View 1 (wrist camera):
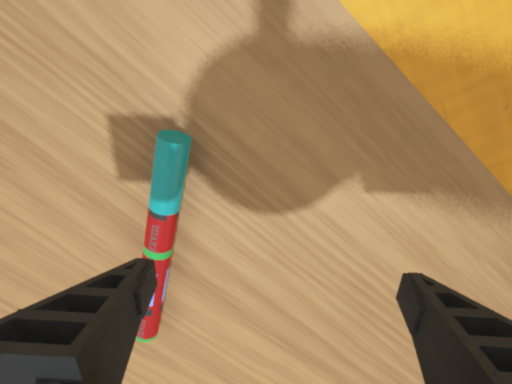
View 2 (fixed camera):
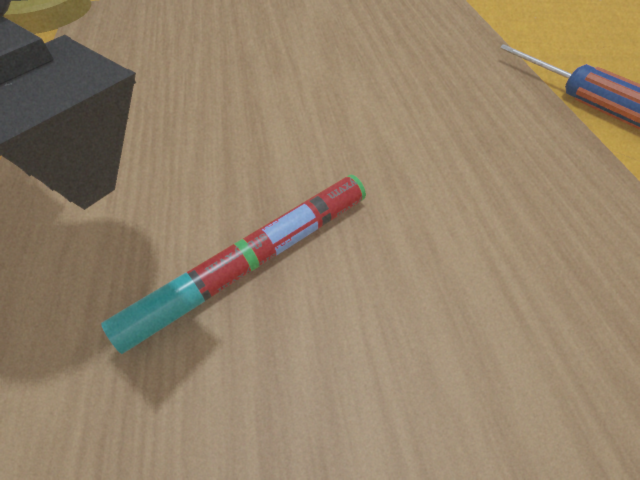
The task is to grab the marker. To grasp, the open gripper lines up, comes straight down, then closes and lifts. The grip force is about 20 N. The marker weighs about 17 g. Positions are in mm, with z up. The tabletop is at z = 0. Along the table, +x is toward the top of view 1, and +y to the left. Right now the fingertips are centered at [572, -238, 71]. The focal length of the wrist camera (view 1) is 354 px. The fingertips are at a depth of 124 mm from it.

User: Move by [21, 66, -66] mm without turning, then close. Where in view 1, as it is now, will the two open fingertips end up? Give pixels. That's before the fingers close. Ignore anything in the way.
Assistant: [59, 145] and [229, 152]

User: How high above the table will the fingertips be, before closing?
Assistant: 5 mm

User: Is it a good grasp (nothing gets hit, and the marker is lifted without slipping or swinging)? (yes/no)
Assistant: yes

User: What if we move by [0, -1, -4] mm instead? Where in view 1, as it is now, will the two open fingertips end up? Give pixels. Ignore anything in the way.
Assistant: [161, 264] and [396, 276]

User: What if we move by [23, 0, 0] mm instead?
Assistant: [146, 217] and [412, 230]

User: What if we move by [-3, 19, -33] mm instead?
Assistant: [137, 226] and [329, 235]

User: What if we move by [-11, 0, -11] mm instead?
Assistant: [168, 273] and [384, 285]
